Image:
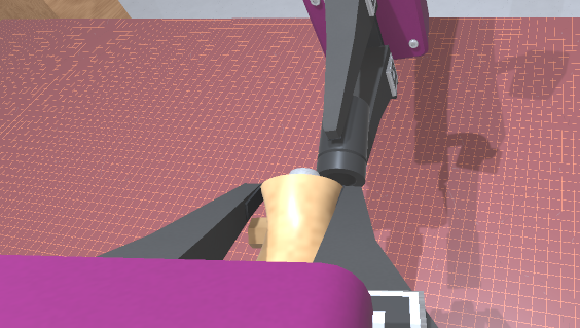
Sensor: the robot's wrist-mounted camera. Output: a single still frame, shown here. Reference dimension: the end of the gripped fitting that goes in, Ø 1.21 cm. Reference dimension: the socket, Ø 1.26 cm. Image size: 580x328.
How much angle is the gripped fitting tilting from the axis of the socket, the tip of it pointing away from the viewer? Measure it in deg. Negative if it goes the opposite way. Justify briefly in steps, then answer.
Tip at [304, 173]
20 mm back along its center line: [300, 231]
If it were straight, that would be at [296, 230]
The difference has a component of 0.9 px away from the viewer
At about 1.12 px/mm, that's 0.9 / 1.12 = 0.8 mm
Its back end leans asin(0.8 / 20) = 2° that way, so its tip points toward the viewer
=> -2
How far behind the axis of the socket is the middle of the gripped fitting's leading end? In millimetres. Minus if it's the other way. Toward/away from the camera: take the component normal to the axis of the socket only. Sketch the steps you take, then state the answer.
Tip at [304, 173], socket at [340, 180]
Gap along the axis ≈ 8.3 mm
Pushed straight in, it lands at [307, 152]
Its miss has a component of 24.0 px toward the viewer
Scale that way ≈ 1.3 px/mm
Offset = 24.0 / 1.3 = 18.5 mm
=> -18.5
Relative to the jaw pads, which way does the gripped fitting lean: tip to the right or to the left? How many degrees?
left, 3°
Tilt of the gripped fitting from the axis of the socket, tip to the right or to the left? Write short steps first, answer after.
Tip at [304, 173]
20 mm back along its center line: [300, 231]
If it were straight, that would be at [296, 230]
The difference has a component of 3.8 px to the right
At about 3.25 px/mm, that's 3.8 / 3.25 = 1.2 mm
Its back end leans asin(1.2 / 20) = 3° that way, so its tip points to the left
=> left
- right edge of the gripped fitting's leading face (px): [319, 174]
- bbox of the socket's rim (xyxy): [323, 172, 356, 187]
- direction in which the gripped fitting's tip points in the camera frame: [-0.04, -0.88, 0.46]
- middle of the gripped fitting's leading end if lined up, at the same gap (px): [338, 200]
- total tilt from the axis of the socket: 4°
